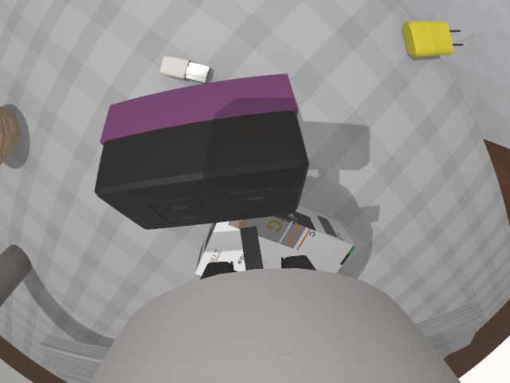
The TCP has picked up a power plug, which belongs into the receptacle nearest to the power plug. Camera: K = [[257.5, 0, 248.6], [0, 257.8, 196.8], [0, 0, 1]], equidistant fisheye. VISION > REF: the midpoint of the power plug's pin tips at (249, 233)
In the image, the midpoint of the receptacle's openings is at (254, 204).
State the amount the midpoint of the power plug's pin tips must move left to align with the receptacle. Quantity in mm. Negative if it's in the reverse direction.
-3.6
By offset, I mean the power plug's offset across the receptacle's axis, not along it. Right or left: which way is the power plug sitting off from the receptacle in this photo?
left
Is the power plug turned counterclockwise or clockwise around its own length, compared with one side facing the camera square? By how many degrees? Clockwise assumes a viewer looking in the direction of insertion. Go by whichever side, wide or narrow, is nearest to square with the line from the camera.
0 deg
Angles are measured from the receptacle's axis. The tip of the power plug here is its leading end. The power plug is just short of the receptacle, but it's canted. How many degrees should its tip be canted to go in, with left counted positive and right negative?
-3°
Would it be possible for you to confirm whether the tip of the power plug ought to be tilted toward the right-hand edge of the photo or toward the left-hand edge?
It ought to be tilted toward the right-hand edge.
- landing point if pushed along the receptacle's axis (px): (246, 205)
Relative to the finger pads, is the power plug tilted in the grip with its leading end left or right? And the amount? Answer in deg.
4 deg left
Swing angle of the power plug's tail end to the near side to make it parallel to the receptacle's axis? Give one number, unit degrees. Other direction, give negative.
-5
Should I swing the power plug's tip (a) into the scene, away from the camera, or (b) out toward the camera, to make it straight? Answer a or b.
b
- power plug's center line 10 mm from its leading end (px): (252, 257)
